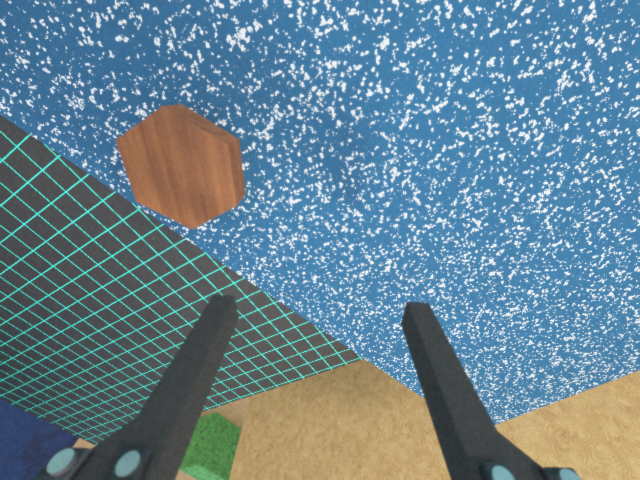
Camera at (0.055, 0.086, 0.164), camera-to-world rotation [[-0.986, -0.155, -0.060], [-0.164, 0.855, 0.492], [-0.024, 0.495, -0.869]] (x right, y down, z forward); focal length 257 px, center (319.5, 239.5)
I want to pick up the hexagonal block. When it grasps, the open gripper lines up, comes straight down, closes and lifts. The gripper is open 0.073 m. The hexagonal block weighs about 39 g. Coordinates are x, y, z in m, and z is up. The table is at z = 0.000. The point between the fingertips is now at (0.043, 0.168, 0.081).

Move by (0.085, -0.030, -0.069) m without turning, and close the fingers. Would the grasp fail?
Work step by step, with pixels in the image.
Open fingertips: (128, 167) and (250, 171)
Their height above the table: 0.012 m
Way in: clear.
The fingers overlap it by 0.008 m from their tips.
Width at the pads: 0.060 m
Once gripped, the pads press on it head-on.
Weight: about 39 g
Center of mass: (187, 170), 0.001 m horizontally from the middle of where it's gripped
The pads can hold that.
Answer: No.

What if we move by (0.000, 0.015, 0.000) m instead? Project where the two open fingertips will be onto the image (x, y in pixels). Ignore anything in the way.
(236, 330) and (393, 336)

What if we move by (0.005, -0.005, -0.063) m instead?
(259, 229) and (373, 233)

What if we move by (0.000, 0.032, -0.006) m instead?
(240, 344) and (380, 349)

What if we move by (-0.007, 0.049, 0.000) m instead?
(250, 375) and (387, 380)
